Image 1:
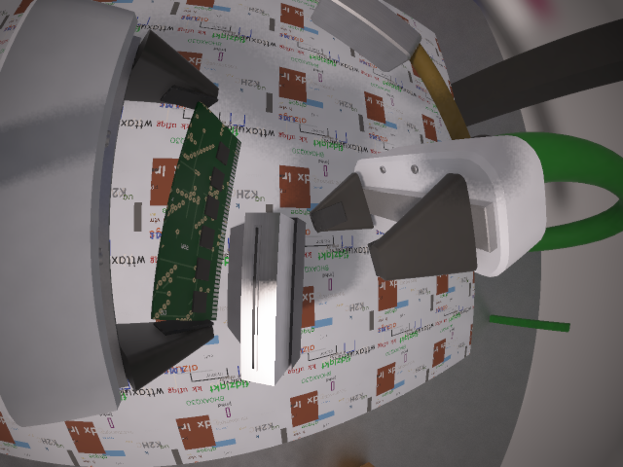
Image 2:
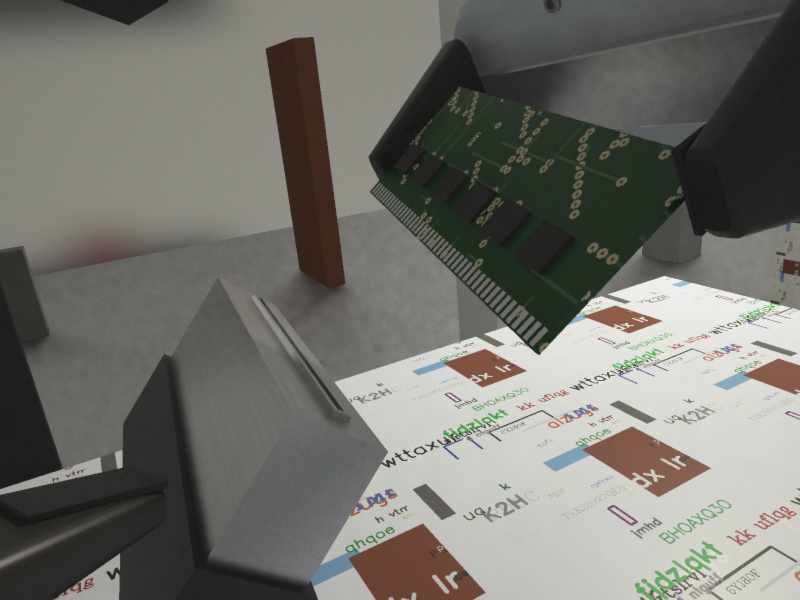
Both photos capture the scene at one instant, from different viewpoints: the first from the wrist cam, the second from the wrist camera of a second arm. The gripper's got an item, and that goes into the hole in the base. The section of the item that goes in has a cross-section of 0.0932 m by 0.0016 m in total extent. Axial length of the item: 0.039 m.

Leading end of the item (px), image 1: (226, 223)
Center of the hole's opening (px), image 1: (253, 301)
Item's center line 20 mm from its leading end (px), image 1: (200, 210)
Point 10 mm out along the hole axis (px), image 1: (247, 303)
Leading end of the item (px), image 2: (428, 249)
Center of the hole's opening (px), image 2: (291, 340)
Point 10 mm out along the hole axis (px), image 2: (308, 311)
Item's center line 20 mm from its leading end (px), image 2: (489, 180)
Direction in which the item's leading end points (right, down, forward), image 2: [-0.66, 0.74, 0.12]
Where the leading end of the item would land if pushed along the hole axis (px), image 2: (336, 404)
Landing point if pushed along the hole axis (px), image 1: (257, 231)
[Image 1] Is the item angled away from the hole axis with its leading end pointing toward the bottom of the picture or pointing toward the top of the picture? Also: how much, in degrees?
Down, 11 deg
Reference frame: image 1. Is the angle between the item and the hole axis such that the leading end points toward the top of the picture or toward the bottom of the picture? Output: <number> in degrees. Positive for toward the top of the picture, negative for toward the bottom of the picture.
-11
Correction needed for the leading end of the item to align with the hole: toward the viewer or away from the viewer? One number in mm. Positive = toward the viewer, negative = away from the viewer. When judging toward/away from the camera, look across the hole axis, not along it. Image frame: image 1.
-6
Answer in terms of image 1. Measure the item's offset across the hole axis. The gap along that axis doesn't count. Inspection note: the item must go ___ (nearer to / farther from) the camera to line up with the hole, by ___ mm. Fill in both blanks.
Farther from, 6 mm
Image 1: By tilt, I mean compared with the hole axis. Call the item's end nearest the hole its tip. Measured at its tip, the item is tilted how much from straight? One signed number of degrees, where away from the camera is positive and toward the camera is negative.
-6°
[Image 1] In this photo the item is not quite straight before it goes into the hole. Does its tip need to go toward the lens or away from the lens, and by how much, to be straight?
Away from the lens, 6°
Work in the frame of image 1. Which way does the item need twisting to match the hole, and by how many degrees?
Clockwise, 2°
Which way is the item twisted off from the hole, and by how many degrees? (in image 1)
Counterclockwise, 2°
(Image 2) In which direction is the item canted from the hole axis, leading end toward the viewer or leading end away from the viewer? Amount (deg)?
Away, 6 deg
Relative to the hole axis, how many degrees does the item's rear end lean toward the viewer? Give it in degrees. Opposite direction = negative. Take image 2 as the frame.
6
